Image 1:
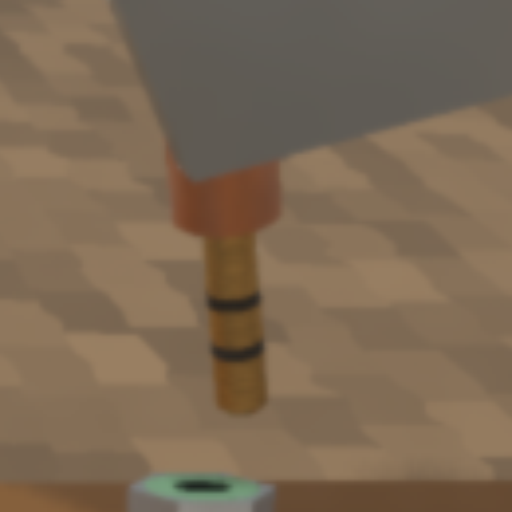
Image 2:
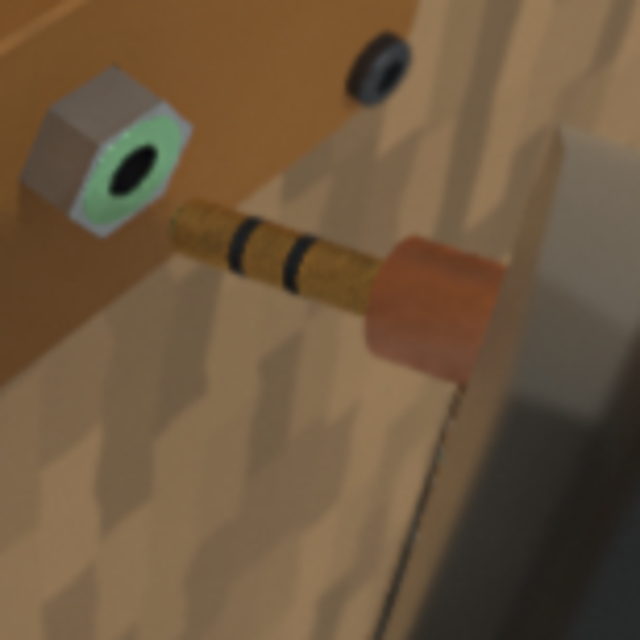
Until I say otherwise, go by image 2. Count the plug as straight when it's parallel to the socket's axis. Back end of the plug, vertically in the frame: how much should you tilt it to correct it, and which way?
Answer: 16°, down
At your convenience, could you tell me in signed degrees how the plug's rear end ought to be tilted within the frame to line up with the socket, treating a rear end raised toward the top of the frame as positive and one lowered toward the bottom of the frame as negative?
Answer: -16°
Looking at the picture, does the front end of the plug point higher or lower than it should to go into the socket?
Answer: lower
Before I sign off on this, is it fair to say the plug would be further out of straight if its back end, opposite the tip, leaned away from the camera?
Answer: No
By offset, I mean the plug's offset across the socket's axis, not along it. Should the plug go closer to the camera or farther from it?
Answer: Farther
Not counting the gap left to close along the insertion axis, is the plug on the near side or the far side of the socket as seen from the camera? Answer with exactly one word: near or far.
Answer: near
